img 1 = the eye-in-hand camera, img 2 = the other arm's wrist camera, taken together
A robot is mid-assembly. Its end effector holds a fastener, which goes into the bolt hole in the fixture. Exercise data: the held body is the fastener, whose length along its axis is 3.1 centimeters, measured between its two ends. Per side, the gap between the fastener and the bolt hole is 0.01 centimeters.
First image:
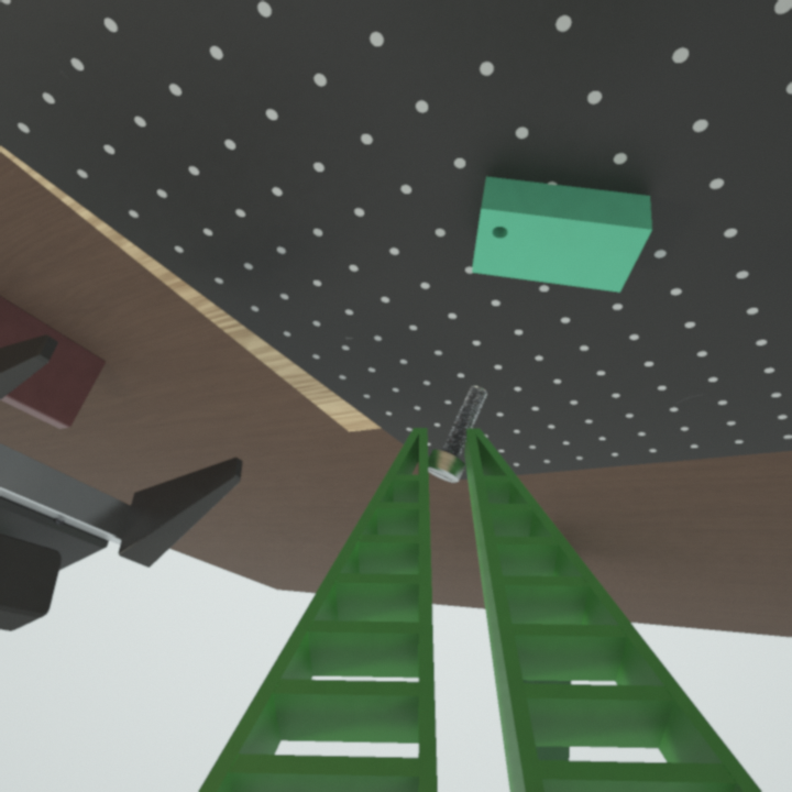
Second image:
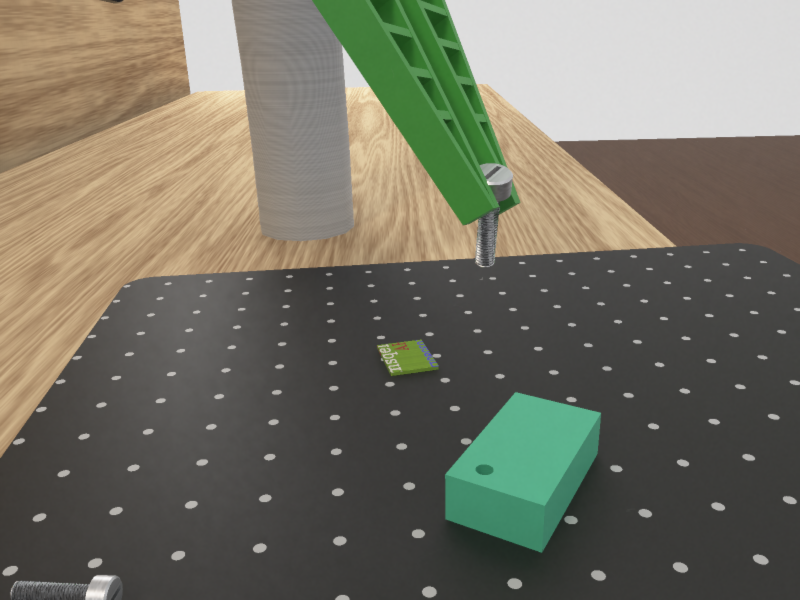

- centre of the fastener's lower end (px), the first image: [479, 390]
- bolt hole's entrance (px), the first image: [499, 232]
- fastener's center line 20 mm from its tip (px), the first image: [454, 443]
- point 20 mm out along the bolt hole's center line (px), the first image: [495, 269]
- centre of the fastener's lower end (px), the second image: [484, 262]
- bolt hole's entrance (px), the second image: [484, 469]
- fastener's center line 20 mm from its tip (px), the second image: [489, 206]
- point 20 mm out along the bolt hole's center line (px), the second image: [485, 418]
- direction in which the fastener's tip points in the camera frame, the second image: [0.01, 0.77, 0.64]
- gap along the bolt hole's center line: 74.6 mm
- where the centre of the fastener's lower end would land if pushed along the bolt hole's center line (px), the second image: [480, 468]
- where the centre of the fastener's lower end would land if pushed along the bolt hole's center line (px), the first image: [500, 229]
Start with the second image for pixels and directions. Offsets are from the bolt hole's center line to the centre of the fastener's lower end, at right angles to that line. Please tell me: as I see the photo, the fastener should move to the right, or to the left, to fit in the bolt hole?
To the right
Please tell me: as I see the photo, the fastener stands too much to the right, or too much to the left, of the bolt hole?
Too much to the left
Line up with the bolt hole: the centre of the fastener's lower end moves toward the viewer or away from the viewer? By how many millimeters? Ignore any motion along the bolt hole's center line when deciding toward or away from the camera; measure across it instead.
0.6 mm toward
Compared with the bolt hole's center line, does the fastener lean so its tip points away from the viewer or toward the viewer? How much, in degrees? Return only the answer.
18° away
